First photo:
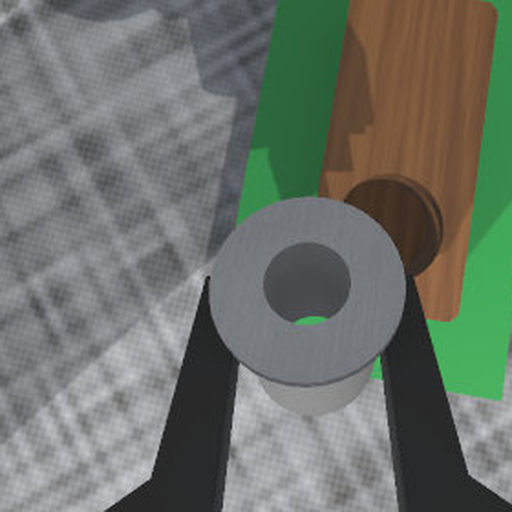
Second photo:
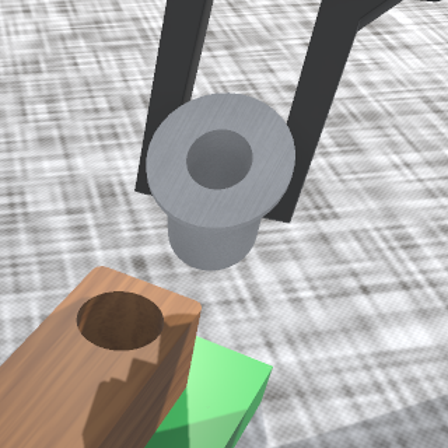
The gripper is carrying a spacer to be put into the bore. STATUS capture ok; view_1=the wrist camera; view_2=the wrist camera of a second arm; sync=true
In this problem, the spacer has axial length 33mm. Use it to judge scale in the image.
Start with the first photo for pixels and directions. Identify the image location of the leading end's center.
(314, 351)

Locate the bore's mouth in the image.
(389, 227)

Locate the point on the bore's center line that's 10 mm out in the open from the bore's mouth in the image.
(394, 228)

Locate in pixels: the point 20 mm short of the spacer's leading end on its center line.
(310, 312)

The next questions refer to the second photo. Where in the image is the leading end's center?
(212, 228)

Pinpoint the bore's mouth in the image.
(120, 319)

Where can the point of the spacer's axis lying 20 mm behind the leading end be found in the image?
(216, 189)

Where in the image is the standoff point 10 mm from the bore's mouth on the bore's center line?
(121, 292)

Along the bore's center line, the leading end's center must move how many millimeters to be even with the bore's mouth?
19 mm

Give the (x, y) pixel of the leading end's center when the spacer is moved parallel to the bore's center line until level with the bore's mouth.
(202, 283)

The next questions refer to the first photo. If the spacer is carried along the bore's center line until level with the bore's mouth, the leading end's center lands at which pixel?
(314, 336)

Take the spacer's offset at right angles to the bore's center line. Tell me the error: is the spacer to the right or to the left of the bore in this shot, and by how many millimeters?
To the left, 18 millimeters

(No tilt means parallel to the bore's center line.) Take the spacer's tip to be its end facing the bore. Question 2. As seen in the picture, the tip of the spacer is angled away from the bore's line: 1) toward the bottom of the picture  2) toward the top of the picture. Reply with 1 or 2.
1

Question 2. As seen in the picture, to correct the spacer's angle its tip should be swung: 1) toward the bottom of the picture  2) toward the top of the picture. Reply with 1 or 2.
2

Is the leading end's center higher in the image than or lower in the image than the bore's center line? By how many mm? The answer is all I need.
24 mm lower

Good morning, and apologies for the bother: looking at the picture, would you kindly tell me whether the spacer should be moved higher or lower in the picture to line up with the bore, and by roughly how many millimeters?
Higher, by 24 mm

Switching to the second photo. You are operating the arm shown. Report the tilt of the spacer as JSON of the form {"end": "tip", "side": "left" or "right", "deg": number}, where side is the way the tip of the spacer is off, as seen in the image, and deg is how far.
{"end": "tip", "side": "right", "deg": 4}
